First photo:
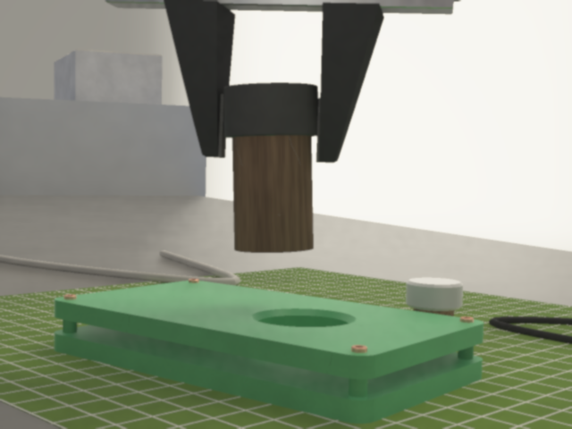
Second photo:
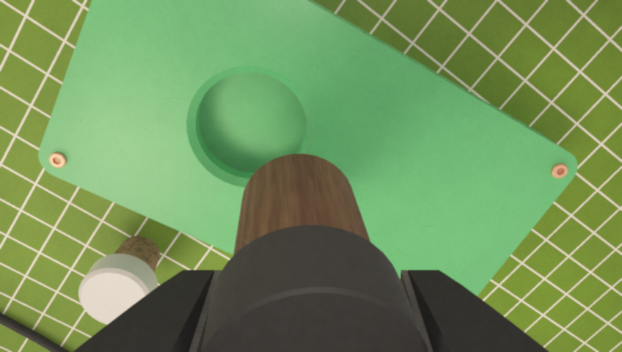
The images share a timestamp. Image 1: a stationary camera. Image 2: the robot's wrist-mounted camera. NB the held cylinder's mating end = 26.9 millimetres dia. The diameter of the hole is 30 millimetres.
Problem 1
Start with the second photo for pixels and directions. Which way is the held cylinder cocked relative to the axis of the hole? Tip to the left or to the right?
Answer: left
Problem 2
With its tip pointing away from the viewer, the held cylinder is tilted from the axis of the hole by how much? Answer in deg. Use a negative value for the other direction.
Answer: 1
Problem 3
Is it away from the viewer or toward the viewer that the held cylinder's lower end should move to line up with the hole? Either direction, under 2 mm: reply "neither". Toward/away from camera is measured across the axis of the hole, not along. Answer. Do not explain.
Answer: toward
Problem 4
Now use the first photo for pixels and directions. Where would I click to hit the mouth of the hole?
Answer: (303, 317)
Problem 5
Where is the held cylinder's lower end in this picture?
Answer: (274, 248)
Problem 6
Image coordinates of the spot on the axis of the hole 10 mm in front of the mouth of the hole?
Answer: (304, 286)
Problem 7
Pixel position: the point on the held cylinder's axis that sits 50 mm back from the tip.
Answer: (271, 100)
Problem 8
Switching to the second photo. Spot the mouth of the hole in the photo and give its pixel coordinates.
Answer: (250, 130)
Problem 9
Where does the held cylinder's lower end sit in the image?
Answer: (298, 206)
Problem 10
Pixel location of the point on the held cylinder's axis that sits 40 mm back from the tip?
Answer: (308, 316)
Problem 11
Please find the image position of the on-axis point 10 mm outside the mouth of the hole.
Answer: (247, 142)
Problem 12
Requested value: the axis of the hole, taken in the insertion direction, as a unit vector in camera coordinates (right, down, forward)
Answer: [-0.02, -0.39, 0.92]
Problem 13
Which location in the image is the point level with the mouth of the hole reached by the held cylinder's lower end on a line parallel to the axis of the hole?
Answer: (298, 173)
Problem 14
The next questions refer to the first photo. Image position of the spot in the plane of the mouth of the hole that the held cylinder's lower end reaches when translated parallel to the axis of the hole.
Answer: (272, 309)
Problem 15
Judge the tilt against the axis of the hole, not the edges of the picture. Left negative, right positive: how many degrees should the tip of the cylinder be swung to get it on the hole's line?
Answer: -2°
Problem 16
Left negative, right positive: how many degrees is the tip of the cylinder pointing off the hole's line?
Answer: 2°
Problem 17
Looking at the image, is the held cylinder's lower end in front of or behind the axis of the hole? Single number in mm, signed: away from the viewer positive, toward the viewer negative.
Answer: 14.5
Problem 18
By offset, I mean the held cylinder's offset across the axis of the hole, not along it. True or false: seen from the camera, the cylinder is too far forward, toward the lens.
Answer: False
